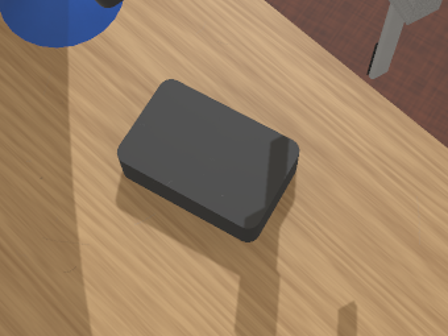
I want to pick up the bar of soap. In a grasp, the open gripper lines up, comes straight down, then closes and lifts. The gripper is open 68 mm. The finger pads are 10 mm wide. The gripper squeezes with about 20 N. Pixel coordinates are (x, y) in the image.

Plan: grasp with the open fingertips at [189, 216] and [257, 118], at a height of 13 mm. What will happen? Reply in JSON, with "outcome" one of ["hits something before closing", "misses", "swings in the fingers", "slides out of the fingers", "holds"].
{"outcome": "holds"}
